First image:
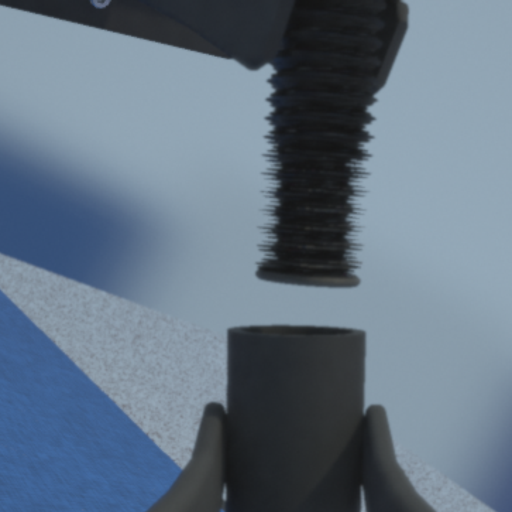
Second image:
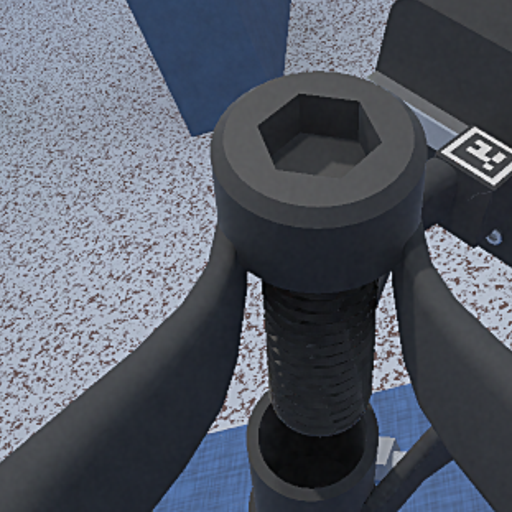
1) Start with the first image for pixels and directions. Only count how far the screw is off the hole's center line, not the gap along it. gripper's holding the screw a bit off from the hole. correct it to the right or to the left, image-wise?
to the left
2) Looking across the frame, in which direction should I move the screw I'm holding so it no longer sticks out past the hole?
To the left.
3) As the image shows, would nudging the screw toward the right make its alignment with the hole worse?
Yes
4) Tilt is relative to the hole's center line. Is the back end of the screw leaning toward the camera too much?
Yes
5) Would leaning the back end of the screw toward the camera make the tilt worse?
Yes
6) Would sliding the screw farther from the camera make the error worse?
No
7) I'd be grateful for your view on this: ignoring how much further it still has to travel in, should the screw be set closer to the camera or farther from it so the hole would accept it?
farther
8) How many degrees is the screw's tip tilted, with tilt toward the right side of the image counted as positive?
-3°
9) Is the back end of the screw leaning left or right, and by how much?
Right, 3°
